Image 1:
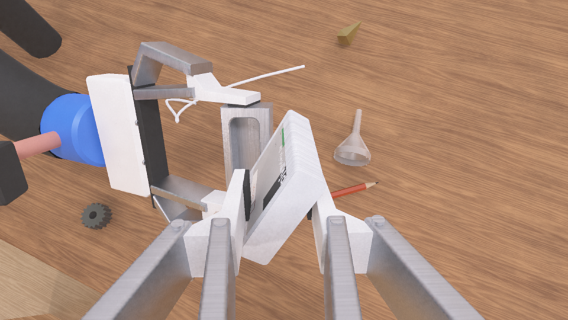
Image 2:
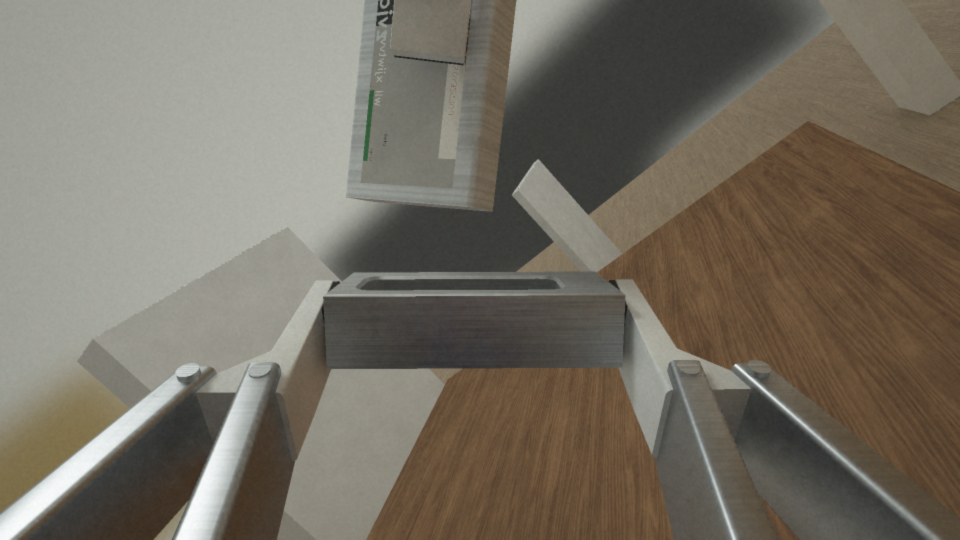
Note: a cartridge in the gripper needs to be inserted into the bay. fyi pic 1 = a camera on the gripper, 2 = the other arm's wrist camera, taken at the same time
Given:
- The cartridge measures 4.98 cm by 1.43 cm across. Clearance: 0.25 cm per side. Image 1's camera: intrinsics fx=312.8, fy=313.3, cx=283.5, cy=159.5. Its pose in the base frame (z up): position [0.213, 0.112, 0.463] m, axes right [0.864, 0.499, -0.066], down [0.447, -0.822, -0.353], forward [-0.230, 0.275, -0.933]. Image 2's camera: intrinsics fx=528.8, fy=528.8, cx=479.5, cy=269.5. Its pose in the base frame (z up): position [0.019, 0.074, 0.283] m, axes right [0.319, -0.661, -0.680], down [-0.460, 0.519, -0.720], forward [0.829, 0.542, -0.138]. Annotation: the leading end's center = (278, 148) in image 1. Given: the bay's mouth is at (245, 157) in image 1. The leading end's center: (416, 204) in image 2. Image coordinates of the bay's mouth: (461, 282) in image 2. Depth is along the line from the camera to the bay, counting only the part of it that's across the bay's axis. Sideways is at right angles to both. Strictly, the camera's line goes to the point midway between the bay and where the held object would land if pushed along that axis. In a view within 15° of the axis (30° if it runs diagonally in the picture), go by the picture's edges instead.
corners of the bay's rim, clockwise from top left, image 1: (229, 118), (258, 118), (260, 192), (234, 191)
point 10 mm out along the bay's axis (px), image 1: (242, 162)
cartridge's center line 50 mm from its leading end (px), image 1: (279, 196)
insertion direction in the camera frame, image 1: [0.08, -0.38, 0.92]
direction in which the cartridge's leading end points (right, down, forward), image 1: [-0.03, -0.48, 0.88]
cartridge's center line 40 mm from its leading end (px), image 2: (429, 77)
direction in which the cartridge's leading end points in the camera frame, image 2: [-0.11, 0.99, 0.06]
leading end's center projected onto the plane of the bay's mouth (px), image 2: (417, 268)
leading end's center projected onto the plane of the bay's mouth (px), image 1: (281, 137)

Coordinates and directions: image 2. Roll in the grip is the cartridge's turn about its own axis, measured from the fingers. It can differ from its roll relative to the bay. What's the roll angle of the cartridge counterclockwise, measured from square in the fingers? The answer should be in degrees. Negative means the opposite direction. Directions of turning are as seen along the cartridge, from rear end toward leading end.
-30.8

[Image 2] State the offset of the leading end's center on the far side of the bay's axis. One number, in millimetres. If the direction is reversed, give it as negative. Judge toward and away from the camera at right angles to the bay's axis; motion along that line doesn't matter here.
+25.7

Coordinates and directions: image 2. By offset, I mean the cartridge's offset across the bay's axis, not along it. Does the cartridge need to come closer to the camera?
Yes.

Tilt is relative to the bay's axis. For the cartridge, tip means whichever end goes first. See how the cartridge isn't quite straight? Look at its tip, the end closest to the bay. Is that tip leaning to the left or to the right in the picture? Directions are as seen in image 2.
Left

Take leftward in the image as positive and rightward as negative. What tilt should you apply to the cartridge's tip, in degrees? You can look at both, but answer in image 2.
-7.0°

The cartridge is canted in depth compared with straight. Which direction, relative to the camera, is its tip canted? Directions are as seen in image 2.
Toward the camera

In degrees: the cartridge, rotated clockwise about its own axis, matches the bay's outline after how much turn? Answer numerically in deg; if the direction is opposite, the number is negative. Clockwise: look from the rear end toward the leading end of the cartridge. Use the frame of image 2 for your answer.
-30.8

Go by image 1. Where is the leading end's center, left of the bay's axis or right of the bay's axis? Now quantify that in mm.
right, 17.2 mm

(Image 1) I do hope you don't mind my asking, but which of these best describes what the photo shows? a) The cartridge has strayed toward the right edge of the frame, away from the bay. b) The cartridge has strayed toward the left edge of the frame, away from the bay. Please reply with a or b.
a
